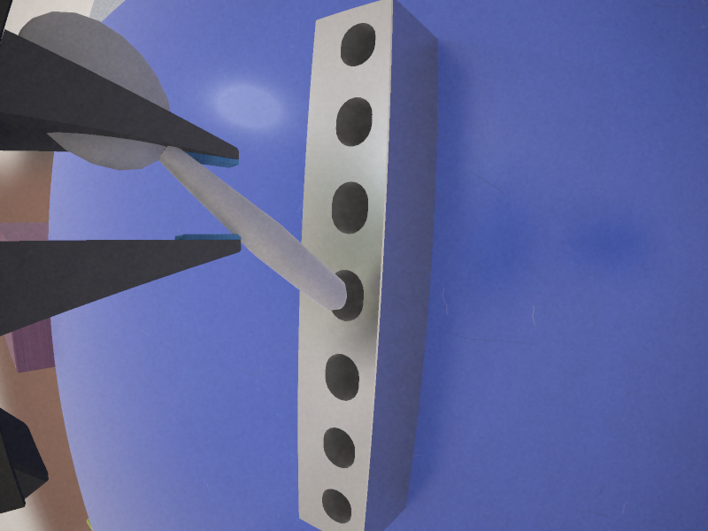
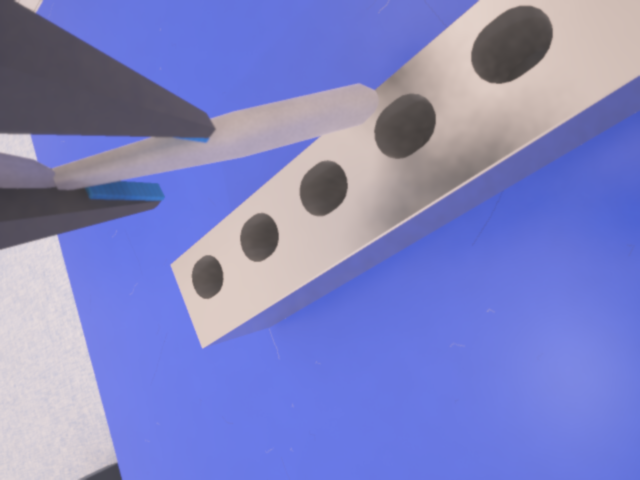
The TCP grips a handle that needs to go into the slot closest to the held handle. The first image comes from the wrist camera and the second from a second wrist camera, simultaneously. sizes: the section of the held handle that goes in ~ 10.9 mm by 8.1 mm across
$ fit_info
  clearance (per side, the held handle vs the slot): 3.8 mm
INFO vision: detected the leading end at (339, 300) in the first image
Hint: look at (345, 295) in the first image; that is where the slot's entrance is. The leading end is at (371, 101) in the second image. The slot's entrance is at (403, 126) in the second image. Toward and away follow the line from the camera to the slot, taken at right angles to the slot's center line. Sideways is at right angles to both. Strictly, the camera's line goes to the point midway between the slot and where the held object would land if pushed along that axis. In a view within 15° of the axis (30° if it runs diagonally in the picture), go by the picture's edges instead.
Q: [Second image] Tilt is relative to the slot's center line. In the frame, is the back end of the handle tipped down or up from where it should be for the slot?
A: down
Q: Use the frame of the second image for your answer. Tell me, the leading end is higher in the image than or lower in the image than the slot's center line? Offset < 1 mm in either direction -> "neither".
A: Higher
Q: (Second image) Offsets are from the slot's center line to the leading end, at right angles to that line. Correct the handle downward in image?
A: Yes
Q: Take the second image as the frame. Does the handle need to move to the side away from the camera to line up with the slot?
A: No
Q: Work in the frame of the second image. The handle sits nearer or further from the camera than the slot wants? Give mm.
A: Further, 5.5 mm.
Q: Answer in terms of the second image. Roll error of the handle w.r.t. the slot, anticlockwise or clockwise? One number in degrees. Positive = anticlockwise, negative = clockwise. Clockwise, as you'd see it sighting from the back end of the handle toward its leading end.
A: +7
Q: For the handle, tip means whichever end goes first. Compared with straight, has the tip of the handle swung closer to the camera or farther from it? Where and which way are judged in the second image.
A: closer
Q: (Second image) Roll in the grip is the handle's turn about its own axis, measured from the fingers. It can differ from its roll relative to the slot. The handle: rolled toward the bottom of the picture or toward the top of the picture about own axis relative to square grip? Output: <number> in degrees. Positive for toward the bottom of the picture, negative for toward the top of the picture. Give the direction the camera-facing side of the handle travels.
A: +1
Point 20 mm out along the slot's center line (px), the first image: (307, 302)
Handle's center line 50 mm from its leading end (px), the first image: (233, 211)
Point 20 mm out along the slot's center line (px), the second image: (367, 113)
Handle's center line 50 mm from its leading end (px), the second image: (180, 149)
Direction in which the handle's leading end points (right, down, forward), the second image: [0.85, -0.33, 0.42]
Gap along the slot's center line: 11.4 mm
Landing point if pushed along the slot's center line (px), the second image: (391, 109)
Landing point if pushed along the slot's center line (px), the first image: (359, 296)
